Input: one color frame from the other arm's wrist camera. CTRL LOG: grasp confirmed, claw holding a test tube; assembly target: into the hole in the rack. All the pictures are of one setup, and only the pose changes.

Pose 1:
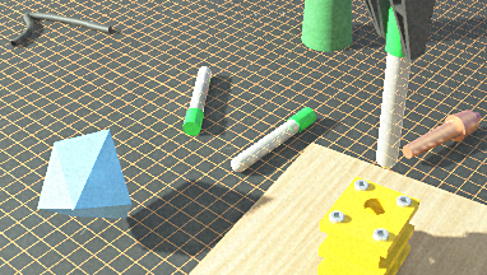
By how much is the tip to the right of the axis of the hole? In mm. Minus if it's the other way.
+2

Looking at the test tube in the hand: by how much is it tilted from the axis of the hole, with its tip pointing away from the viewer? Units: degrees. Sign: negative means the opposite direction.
-1

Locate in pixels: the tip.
(386, 165)

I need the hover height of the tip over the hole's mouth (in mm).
23

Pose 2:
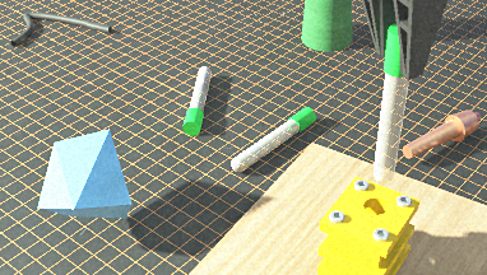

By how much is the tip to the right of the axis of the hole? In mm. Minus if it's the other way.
+1

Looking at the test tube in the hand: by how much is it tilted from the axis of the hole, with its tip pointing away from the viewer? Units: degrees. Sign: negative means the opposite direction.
0

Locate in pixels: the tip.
(382, 180)

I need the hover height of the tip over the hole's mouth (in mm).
18

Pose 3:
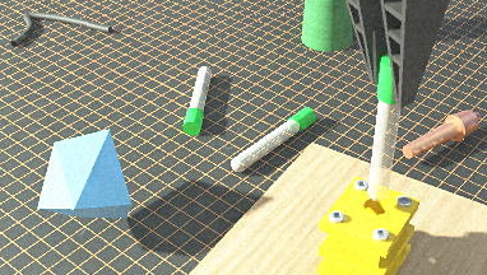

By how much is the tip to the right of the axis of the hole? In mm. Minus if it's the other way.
0

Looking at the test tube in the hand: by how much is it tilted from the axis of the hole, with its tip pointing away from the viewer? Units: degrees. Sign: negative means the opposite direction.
0

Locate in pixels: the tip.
(376, 198)

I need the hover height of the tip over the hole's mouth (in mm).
5

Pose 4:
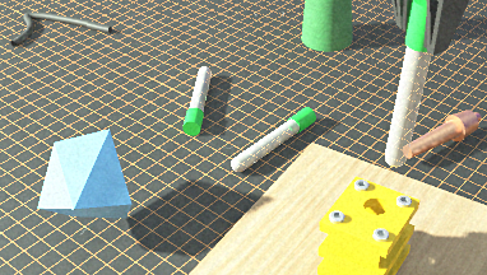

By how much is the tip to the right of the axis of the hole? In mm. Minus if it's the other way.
+5

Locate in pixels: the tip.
(394, 164)

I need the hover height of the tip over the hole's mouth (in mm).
30
